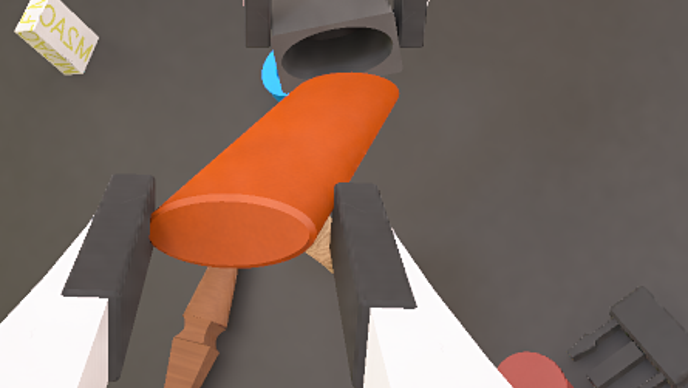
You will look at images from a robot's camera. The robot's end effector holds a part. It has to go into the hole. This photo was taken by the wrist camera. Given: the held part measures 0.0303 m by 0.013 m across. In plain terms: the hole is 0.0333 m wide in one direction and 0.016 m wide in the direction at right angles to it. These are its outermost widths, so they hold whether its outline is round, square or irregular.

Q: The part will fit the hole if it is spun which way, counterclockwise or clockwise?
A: counterclockwise
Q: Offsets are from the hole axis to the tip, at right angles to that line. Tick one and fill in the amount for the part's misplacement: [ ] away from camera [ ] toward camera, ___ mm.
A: Away from camera, 5.1 mm
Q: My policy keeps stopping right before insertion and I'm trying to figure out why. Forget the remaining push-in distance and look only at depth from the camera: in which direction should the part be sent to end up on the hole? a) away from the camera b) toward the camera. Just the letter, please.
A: b
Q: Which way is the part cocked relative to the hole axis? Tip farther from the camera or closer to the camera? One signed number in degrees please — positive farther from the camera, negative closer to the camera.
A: 15.0
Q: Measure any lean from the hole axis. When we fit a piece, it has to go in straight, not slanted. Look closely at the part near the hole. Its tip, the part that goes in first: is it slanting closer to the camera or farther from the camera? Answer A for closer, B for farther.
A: B
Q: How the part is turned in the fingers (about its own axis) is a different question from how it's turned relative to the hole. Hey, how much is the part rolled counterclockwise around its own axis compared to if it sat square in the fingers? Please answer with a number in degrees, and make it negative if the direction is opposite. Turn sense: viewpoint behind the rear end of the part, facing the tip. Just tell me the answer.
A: 9.6
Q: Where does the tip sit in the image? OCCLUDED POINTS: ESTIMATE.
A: (345, 94)
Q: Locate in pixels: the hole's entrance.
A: (337, 54)
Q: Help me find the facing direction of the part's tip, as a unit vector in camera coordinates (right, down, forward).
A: [0.28, -0.18, 0.94]
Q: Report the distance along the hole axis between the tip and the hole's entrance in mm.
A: 17.3 mm
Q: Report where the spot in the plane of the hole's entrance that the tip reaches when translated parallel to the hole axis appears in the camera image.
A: (340, 69)
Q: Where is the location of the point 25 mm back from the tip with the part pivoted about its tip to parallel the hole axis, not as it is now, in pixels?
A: (354, 137)
